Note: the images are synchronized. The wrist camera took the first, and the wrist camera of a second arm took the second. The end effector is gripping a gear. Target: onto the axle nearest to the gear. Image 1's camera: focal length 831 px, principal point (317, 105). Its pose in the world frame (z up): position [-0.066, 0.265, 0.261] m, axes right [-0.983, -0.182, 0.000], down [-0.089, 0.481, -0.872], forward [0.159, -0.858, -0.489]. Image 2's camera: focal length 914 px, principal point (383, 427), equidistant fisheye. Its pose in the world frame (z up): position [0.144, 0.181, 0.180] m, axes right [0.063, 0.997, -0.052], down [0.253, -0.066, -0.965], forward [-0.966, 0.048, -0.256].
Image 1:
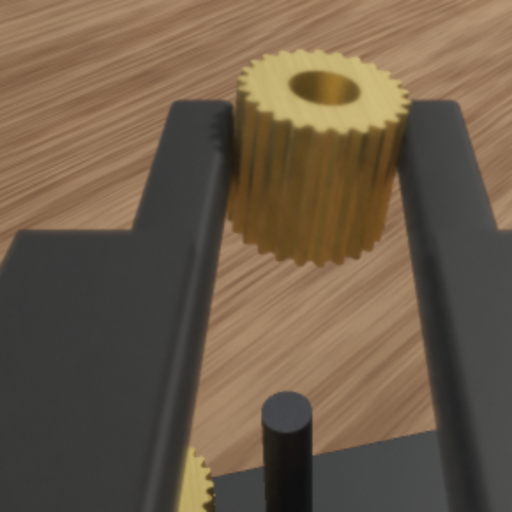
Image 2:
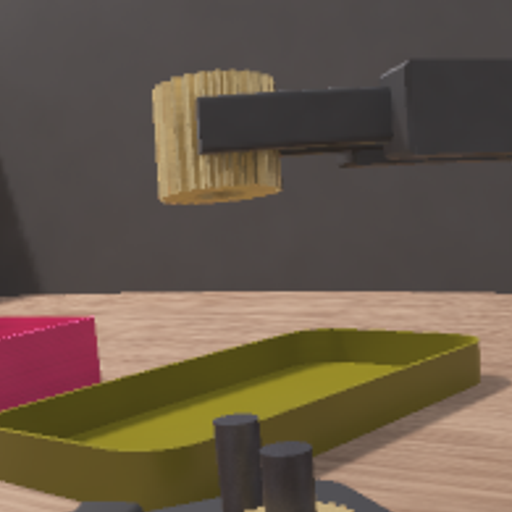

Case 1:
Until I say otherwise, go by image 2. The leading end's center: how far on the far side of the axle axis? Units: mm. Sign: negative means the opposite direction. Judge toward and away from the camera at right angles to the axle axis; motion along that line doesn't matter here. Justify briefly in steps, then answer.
Image 2: leading end at (221, 194), axle at (235, 419)
Image 1: leading end at (305, 214), axle at (286, 411)
Let g be the gap along the axis, d the offset away from image 2's camera, and s the offset to the right in image 2
s ≈ 0.7 mm
In image 2 it looks 46.0 mm out along the axis: 0.97 g + 0.24 d = 46.0
In image 1 it looks 3.8 mm across the axis (right is positive): 0.99 d - 0.12 s = 3.8
Solving: g = 46.5 mm, d = 3.9 mm
Answer: 3.9
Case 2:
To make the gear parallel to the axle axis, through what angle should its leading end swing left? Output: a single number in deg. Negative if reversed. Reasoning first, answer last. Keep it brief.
Leading end at (221, 194)
20 mm back along its center line: (214, 100)
If it were straight, that would be at (215, 98)
The difference has a component of 1.0 px left
At about 4.87 px/mm, that's 1.0 / 4.87 = 0.2 mm
Its tail end leans asin(0.2 / 20) = 1° that way, so its leading end points right
Answer: 1
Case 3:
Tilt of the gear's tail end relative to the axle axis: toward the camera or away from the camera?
Away
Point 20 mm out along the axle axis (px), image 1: (284, 332)
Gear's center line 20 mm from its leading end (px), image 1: (321, 106)
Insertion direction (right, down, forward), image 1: [0.00, 0.87, 0.49]
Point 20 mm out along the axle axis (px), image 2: (227, 324)
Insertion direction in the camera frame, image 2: [0.05, 0.97, 0.26]
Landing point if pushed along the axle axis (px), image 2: (238, 414)
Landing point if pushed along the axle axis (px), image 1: (307, 415)
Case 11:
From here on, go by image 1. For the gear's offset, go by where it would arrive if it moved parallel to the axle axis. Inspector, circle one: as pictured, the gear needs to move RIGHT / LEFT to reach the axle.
Left
